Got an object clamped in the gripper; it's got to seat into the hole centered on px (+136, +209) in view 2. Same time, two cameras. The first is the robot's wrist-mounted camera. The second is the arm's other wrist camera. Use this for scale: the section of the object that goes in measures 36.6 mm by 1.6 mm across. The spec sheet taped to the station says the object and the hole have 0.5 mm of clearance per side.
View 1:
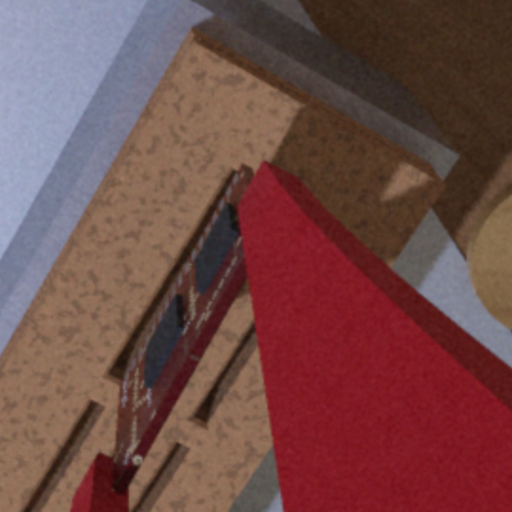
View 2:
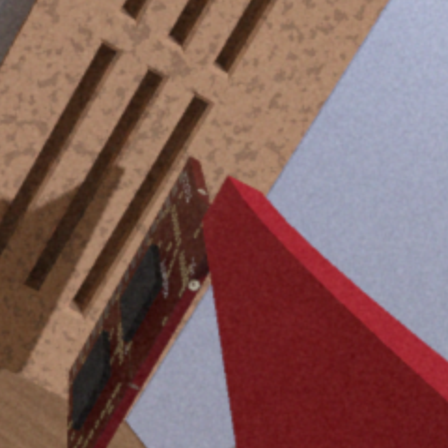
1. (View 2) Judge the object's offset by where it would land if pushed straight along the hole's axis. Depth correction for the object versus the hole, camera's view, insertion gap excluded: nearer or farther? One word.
nearer

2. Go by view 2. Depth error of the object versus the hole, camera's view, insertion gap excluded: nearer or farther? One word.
farther

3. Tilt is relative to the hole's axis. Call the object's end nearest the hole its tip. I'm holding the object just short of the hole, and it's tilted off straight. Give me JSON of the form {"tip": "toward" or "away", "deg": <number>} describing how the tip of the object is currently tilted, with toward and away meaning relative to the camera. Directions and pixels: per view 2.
{"tip": "toward", "deg": 3}

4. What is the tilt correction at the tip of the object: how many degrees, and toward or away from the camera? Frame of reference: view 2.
3° away from the camera

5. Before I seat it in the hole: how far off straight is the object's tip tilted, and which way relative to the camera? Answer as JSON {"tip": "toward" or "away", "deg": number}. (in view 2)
{"tip": "toward", "deg": 3}

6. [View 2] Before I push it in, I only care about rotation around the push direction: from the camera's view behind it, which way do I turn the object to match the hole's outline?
Clockwise

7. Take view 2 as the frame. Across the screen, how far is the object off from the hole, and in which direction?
1.1 mm to the left

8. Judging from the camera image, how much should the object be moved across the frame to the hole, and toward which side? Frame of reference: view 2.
1.1 mm toward the right
